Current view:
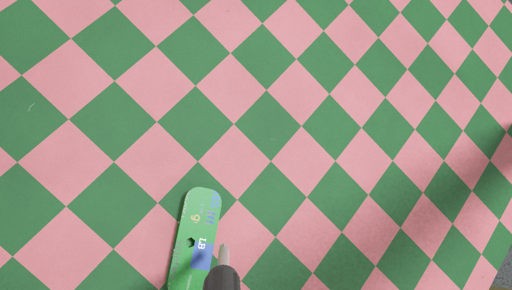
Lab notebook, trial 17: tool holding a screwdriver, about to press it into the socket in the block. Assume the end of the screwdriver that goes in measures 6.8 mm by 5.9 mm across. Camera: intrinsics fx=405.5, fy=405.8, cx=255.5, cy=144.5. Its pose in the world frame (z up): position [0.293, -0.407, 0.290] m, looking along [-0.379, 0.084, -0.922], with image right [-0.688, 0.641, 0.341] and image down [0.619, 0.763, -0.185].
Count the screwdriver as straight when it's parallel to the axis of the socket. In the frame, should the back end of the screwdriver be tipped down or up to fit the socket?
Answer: up

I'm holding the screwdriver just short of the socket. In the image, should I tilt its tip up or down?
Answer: Down

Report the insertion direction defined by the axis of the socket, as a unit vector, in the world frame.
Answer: [0.00, 0.00, -1.00]

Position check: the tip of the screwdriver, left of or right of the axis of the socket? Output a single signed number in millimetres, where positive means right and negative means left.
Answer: 16

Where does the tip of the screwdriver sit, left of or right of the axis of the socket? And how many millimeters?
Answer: 16 mm right

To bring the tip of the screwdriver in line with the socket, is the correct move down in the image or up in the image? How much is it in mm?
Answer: 2 mm up

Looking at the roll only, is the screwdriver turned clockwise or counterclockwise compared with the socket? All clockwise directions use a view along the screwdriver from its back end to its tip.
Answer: counterclockwise

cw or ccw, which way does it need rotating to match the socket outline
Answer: cw

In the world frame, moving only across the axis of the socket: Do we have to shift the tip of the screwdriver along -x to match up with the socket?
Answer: no

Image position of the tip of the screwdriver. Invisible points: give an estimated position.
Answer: [223, 247]

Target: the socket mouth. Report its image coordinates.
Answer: [190, 242]

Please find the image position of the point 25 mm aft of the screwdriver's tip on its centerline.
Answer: [223, 258]

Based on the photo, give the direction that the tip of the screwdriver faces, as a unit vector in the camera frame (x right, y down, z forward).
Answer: [-0.07, -0.01, 1.00]

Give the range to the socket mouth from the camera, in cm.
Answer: 31.5 cm

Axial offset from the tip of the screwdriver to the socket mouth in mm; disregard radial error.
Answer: Hard to tell when looking along the axis: about 25 to 57 mm. A side view would settle it.

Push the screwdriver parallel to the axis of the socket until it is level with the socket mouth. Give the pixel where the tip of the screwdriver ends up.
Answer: [210, 245]

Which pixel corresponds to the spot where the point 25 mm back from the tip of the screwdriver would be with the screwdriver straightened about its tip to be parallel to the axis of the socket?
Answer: [234, 249]

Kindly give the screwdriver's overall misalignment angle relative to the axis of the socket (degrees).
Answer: 19.7
